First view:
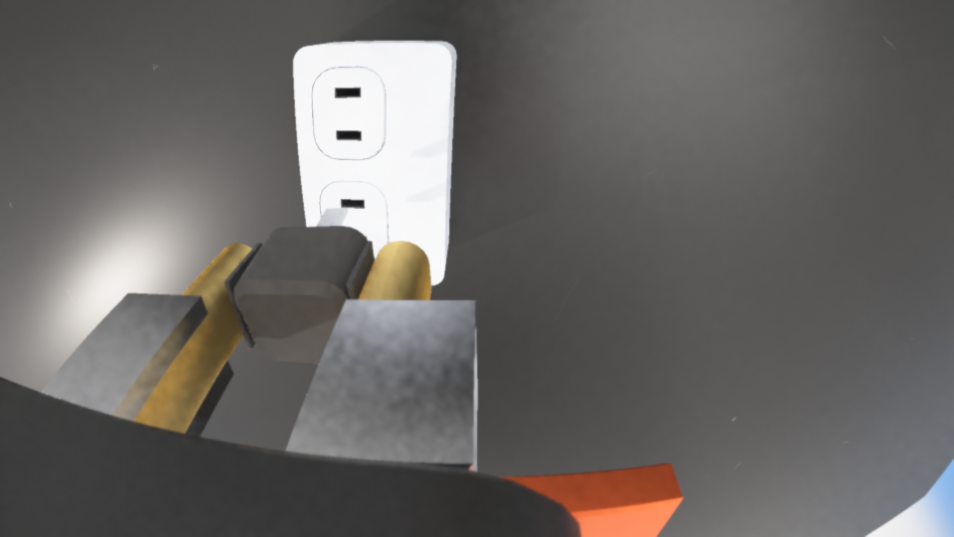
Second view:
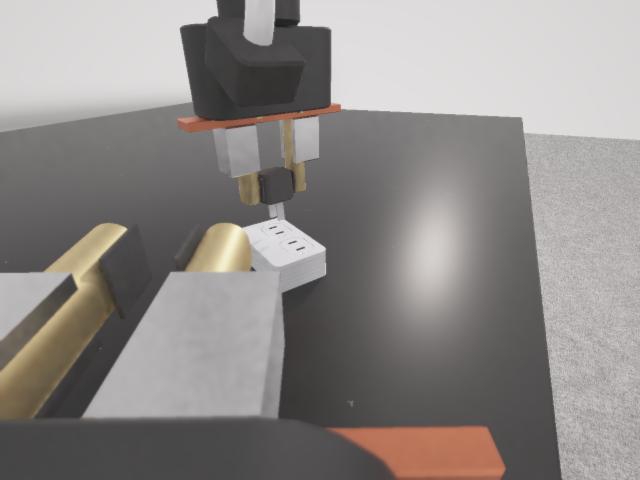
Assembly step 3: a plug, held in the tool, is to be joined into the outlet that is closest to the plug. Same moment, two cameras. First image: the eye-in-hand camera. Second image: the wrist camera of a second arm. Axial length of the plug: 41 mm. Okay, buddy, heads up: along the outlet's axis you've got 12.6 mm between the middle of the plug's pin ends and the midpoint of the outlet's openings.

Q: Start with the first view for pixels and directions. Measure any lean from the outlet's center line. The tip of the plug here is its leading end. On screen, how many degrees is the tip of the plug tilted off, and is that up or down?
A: 6°, up
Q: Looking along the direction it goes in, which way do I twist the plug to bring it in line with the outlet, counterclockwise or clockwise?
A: Twist it 4° clockwise.
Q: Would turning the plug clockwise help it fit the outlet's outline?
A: Yes.
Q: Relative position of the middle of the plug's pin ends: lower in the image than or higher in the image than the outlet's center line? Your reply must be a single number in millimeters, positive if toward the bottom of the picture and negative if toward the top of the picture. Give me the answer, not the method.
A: -4.0
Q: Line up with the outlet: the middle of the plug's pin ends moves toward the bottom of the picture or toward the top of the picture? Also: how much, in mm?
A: 4.0 mm down
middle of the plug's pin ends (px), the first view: (341, 229)
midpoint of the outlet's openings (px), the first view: (353, 222)
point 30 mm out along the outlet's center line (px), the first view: (324, 273)
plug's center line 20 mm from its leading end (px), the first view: (320, 272)
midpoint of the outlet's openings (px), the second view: (276, 230)
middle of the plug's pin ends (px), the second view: (277, 218)
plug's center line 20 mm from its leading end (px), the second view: (274, 195)
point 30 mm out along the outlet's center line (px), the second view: (273, 197)
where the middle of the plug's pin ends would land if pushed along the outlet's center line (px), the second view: (278, 231)
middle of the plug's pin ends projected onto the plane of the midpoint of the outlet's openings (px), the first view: (352, 210)
